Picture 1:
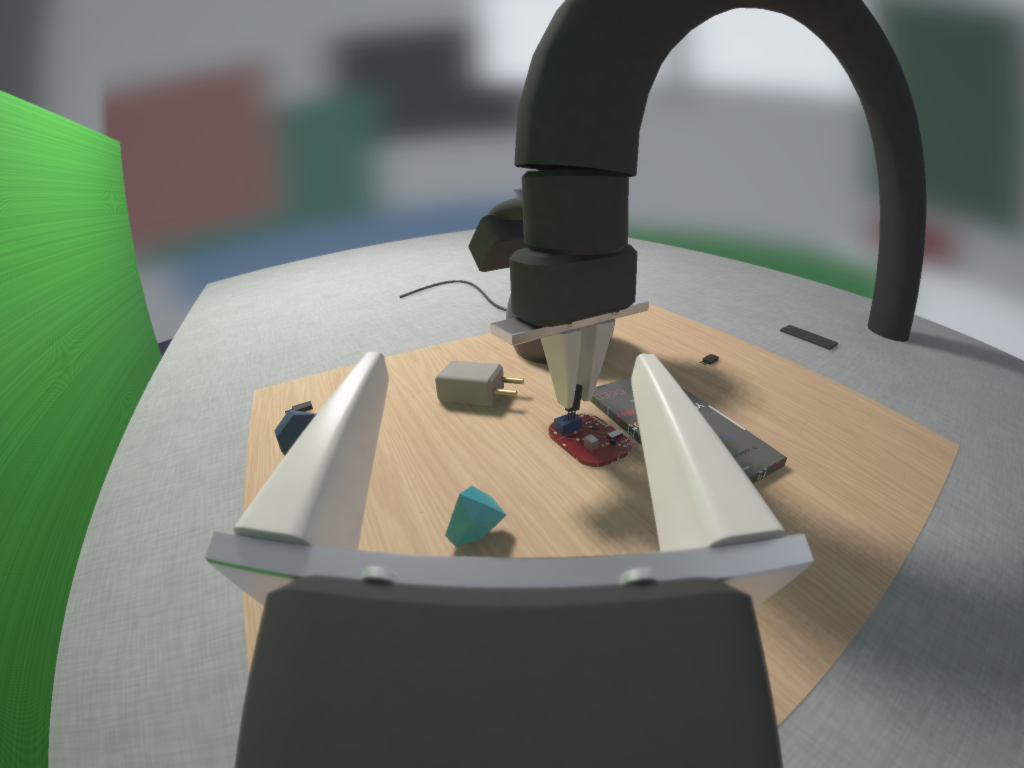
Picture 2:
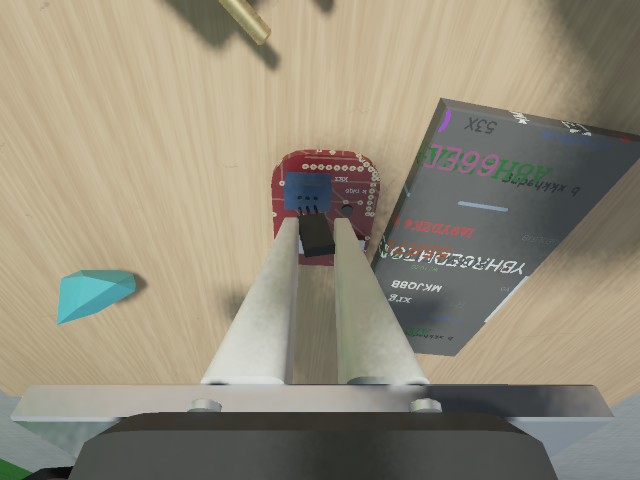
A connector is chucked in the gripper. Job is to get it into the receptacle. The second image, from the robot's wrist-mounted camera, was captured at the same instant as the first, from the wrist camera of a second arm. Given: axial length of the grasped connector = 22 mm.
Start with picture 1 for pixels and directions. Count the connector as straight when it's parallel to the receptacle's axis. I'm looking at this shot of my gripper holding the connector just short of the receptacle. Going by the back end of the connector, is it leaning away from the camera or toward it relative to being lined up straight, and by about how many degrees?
Away from the camera, 10°

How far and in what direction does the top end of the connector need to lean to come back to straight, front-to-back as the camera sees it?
10° toward the camera

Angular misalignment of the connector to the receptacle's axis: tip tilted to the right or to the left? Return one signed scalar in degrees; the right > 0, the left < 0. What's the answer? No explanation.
-6

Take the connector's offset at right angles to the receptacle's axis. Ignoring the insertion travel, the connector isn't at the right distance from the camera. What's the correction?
Move it farther from the camera.

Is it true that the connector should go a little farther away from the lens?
Yes
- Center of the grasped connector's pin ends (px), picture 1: (570, 419)
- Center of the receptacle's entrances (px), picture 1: (568, 418)
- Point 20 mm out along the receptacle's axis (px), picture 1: (568, 390)
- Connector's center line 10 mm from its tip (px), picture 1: (572, 404)
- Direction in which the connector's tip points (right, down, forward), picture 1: [-0.09, 0.95, 0.30]
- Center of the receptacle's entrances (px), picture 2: (307, 198)
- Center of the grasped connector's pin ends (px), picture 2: (307, 207)
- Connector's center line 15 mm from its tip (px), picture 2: (315, 235)
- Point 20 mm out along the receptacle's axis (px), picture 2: (306, 241)
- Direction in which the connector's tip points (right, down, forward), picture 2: [-0.19, -0.63, 0.75]
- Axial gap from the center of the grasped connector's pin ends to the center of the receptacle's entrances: 0.7 mm
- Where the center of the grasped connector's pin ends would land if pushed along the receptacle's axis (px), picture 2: (307, 205)
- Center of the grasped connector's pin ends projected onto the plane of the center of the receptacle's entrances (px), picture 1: (570, 420)
